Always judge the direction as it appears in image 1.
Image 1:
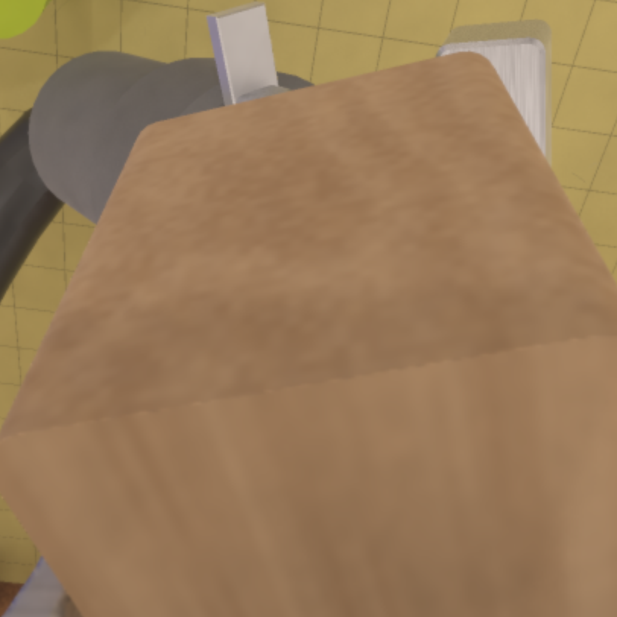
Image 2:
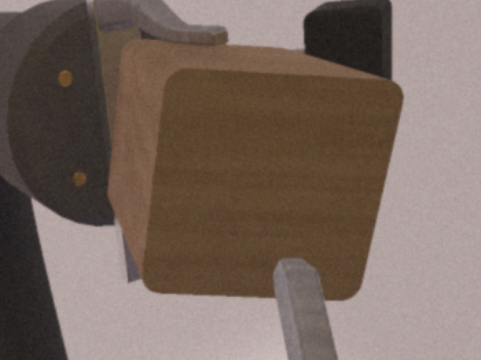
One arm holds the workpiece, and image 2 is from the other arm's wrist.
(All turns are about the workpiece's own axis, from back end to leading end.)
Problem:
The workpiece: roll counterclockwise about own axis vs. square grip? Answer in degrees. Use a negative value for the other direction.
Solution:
12
